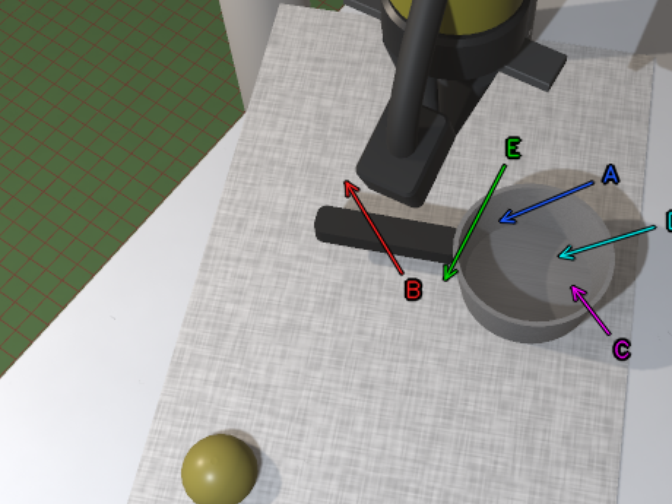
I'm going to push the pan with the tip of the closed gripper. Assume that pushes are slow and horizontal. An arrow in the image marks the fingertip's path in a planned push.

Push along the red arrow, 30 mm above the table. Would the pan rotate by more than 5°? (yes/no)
yes
